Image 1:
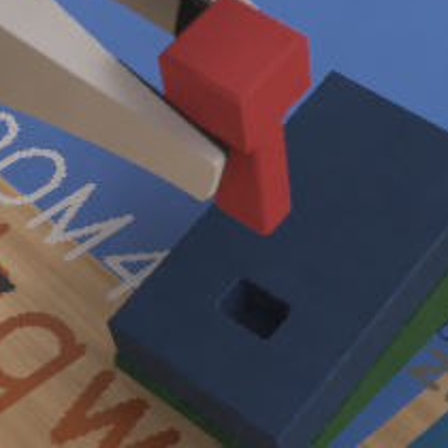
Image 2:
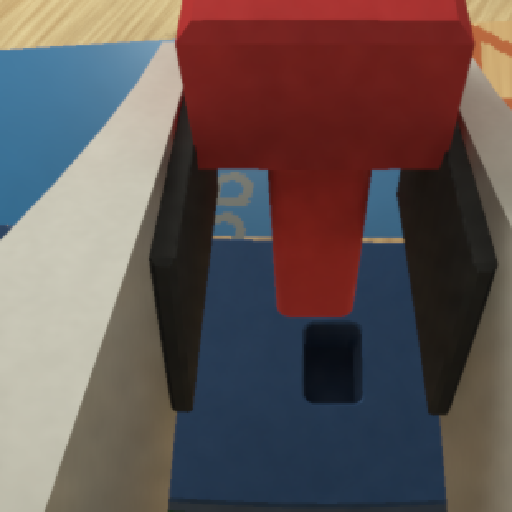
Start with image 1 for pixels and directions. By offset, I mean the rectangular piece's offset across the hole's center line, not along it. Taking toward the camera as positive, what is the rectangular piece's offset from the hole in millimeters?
-2.0 mm
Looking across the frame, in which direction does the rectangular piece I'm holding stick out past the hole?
To the right.
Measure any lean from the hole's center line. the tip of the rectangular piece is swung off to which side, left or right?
left
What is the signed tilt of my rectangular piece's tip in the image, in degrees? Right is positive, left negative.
-3°
